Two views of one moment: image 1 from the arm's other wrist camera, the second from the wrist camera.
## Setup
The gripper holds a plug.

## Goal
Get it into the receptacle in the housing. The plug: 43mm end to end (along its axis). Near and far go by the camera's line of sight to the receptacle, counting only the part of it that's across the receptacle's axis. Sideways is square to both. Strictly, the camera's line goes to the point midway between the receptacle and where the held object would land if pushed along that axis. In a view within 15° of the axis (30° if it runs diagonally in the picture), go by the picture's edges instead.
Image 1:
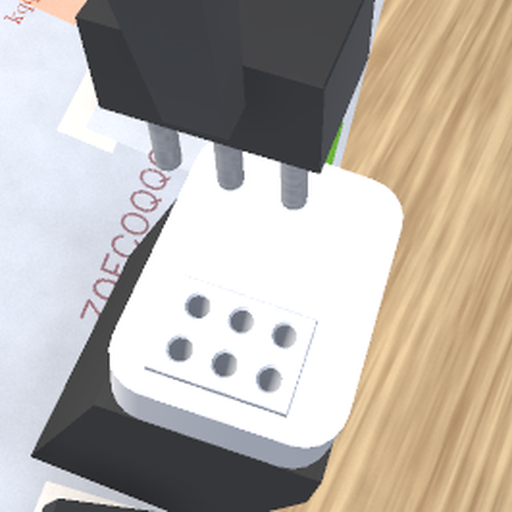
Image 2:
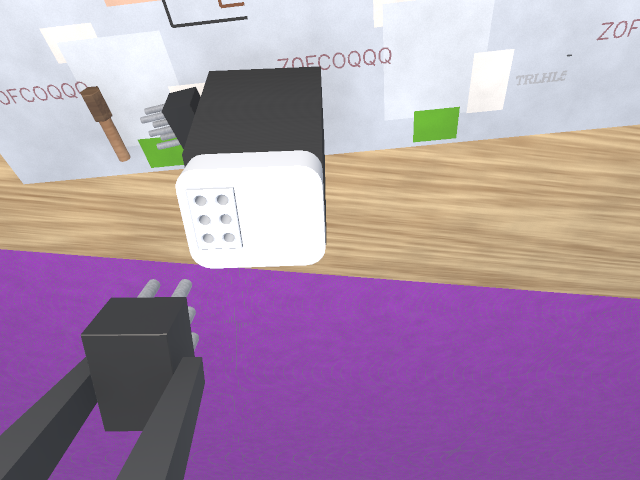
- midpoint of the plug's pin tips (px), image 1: [243, 153]
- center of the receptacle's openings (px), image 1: [234, 342]
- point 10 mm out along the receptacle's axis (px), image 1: [238, 328]
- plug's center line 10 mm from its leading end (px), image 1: [241, 121]
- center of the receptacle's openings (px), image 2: [214, 220]
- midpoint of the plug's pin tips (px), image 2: [174, 311]
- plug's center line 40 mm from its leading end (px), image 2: [137, 379]
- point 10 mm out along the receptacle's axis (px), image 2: [211, 229]
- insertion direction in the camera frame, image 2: [-0.01, -0.52, 0.85]
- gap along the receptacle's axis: 87.7 mm
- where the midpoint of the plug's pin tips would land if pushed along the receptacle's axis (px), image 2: [218, 209]
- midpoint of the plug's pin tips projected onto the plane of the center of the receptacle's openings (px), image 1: [212, 322]
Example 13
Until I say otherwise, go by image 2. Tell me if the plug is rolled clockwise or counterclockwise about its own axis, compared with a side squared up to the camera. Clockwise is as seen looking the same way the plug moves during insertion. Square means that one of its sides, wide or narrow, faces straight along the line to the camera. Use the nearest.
counterclockwise
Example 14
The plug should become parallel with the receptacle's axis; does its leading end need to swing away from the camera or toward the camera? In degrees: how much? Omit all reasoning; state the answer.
toward, 8 degrees
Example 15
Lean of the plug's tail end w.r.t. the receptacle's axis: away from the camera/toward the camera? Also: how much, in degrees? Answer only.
toward, 8 degrees
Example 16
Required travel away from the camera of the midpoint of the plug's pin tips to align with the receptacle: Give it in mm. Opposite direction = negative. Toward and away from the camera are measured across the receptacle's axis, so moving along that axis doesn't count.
7.7
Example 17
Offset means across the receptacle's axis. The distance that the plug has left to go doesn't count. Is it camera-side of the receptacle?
Yes.
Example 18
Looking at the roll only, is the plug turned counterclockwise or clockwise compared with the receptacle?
clockwise
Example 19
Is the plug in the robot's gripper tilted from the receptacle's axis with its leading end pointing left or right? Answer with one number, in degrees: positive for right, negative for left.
3
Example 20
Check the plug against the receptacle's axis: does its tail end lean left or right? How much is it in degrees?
left, 3 degrees
